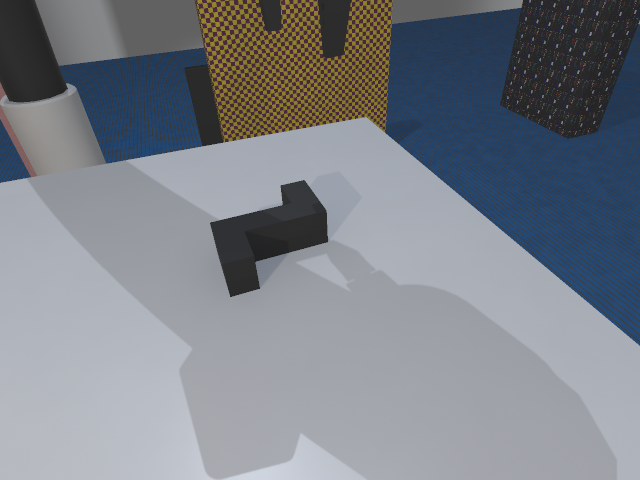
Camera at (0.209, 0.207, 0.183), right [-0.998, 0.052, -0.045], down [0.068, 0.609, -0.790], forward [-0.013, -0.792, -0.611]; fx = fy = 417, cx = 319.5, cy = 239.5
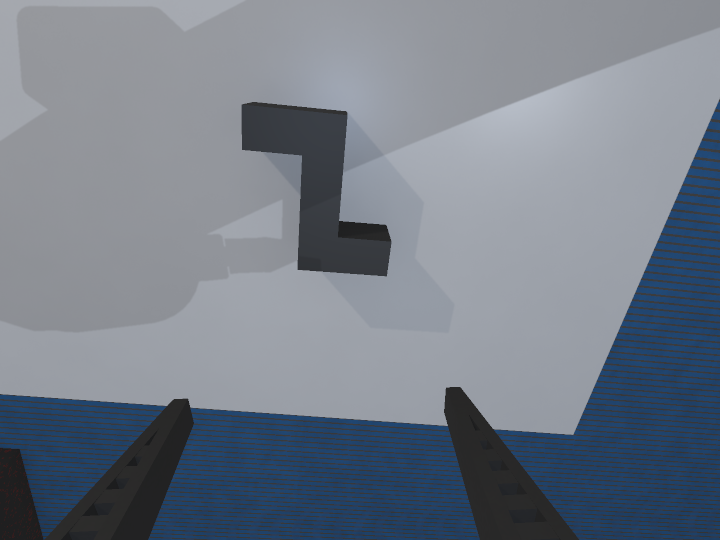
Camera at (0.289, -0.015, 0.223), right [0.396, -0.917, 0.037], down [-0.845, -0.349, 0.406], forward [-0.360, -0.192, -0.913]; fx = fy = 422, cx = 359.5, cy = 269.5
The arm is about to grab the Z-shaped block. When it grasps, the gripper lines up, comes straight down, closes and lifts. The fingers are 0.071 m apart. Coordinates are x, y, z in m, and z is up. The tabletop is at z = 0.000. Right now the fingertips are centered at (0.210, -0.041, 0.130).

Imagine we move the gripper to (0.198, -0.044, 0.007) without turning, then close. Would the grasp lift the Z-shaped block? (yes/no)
no
